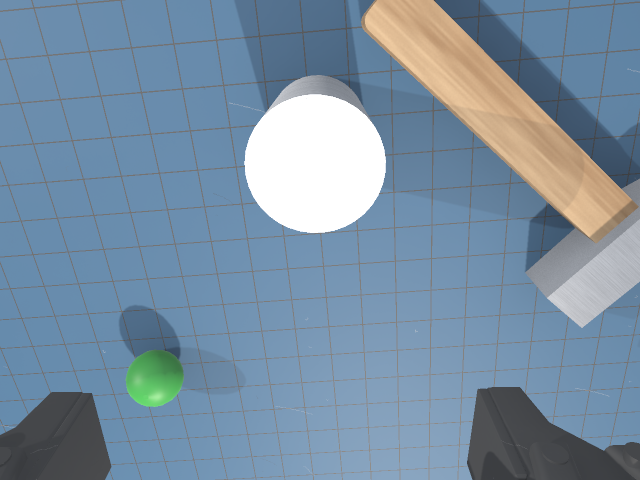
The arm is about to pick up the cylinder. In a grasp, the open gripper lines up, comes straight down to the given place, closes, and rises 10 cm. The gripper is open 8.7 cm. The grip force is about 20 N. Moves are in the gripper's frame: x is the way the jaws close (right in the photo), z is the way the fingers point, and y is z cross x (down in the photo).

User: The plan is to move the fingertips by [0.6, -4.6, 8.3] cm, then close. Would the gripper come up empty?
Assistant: No

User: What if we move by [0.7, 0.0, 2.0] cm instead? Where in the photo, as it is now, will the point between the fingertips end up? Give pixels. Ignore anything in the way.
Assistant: [315, 372]

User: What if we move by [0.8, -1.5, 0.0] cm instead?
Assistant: [319, 376]

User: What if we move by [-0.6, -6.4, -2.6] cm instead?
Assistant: [208, 210]

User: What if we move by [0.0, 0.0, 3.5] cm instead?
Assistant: [294, 341]

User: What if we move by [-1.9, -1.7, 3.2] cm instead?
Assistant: [223, 296]

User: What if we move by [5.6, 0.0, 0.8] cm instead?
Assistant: [511, 403]
